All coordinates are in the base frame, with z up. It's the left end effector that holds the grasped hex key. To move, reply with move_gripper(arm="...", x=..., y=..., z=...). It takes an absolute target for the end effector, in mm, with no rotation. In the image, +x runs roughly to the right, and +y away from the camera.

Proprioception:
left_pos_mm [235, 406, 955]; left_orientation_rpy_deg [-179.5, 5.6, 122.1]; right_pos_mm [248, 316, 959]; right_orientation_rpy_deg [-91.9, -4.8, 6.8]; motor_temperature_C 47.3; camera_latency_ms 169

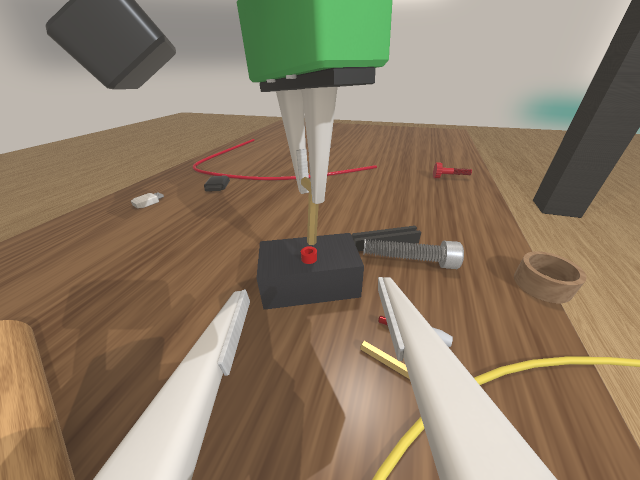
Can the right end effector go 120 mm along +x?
move_gripper(arm="right", x=368, y=316, z=959)
